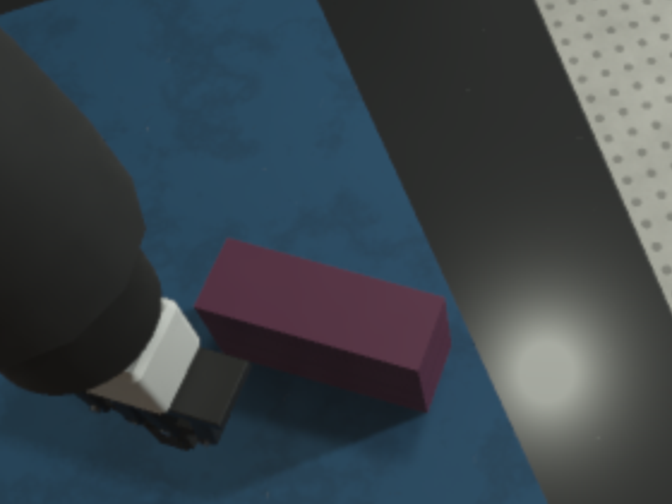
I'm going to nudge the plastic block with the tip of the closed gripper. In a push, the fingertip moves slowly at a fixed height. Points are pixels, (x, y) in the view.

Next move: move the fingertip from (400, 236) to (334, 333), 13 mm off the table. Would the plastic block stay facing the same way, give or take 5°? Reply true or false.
true
